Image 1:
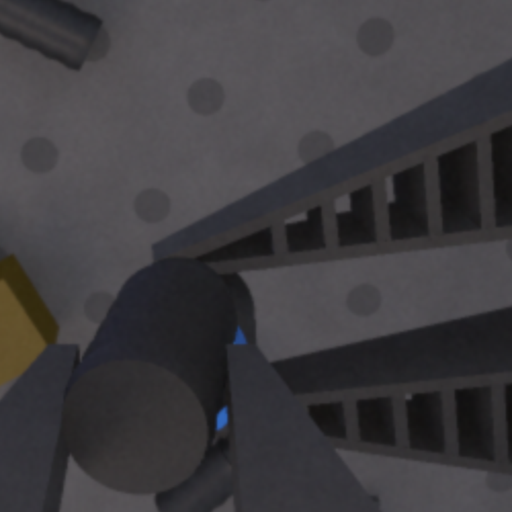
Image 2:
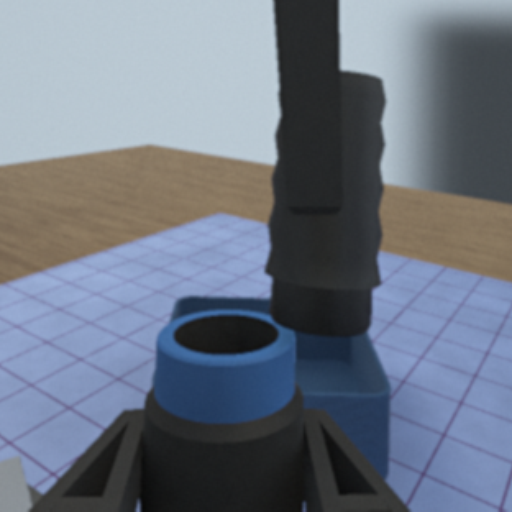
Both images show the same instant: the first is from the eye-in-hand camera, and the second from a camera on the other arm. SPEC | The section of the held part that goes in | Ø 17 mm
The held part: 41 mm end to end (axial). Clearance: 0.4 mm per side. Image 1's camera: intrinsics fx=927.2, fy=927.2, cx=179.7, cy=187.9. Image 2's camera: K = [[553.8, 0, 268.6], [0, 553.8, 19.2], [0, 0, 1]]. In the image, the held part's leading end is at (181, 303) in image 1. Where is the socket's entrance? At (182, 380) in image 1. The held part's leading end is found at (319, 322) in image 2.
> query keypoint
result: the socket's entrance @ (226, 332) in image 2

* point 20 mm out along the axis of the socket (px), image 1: (176, 447)
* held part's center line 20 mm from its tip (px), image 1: (161, 355)
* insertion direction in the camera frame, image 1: [0.05, -0.31, 0.95]
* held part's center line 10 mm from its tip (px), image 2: (323, 257)
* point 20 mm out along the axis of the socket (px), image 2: (229, 208)
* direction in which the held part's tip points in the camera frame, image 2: [-0.08, 0.96, -0.25]
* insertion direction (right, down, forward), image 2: [-0.01, 0.99, -0.17]
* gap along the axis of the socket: 2 mm
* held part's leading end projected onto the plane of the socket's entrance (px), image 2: (319, 337)
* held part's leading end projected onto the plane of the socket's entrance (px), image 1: (182, 297)
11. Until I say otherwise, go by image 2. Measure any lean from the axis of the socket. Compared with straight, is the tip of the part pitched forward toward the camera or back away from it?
The tip is pitched forward toward the camera.
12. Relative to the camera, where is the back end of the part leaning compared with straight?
Away from the camera
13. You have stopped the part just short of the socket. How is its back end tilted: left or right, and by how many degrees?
Right, 3.9°
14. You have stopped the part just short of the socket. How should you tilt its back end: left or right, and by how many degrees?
Left, 3.9°
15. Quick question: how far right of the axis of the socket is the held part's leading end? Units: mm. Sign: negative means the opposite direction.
16
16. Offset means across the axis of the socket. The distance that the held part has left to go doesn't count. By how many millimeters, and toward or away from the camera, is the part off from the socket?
1 mm toward the camera.
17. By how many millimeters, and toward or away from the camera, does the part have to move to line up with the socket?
1 mm away from the camera.
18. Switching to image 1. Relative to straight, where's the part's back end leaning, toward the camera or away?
It's leaning toward the camera.
